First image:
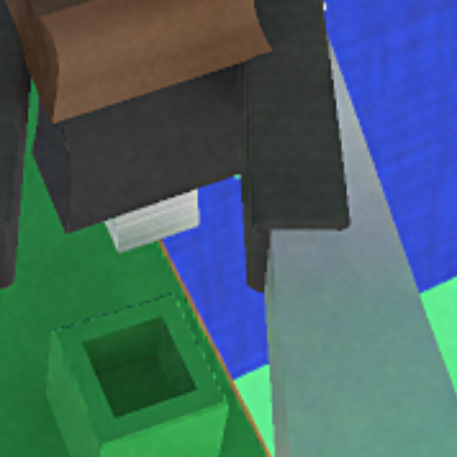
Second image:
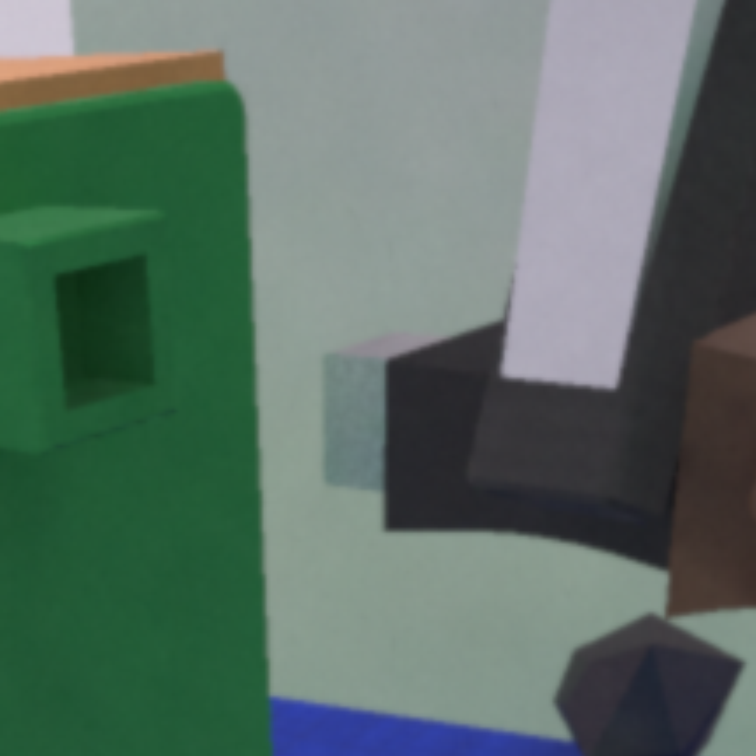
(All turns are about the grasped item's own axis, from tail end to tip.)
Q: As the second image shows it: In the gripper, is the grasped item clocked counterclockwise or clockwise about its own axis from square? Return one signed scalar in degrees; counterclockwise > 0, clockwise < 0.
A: 21.5
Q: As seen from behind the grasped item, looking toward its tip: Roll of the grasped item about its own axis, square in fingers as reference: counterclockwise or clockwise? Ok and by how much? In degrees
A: 21.5 degrees counterclockwise
